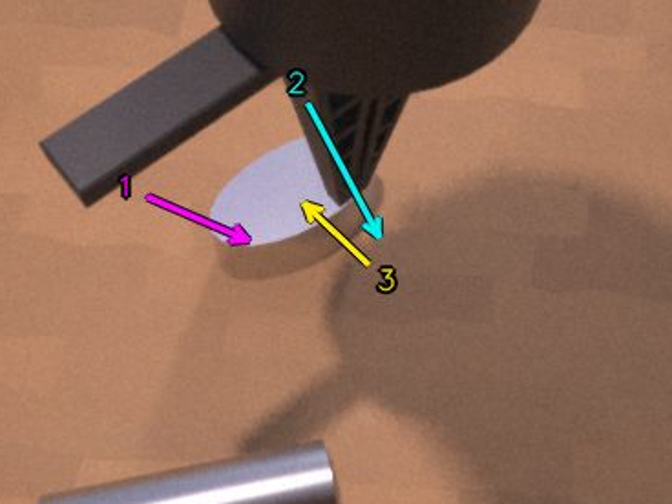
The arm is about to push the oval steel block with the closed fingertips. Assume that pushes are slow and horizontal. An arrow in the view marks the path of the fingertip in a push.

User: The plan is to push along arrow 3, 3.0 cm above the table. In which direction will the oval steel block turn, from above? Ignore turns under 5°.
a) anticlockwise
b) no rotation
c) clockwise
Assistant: b
